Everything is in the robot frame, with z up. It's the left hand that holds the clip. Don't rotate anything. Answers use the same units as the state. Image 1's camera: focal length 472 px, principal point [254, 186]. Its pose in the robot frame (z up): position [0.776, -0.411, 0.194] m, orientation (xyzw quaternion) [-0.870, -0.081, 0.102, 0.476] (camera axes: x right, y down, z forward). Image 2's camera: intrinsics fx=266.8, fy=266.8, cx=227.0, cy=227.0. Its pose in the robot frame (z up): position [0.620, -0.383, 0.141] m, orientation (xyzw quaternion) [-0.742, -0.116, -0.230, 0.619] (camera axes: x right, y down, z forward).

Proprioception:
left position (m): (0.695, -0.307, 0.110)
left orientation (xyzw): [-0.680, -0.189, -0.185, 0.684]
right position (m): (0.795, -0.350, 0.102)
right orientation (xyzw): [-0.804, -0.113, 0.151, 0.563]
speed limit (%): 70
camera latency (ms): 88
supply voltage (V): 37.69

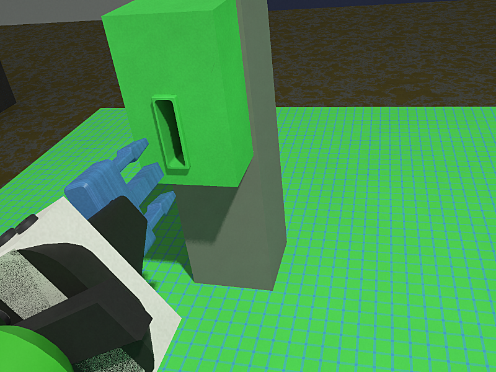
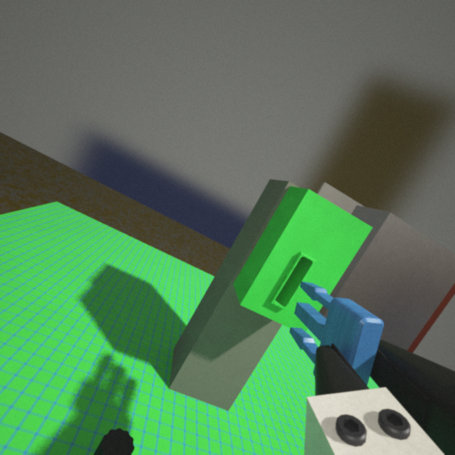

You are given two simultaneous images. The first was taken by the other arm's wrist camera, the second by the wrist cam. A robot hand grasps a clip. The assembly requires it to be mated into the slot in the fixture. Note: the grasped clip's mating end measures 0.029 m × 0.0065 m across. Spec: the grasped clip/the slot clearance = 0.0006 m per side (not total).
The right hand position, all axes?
(0.795, -0.350, 0.102)
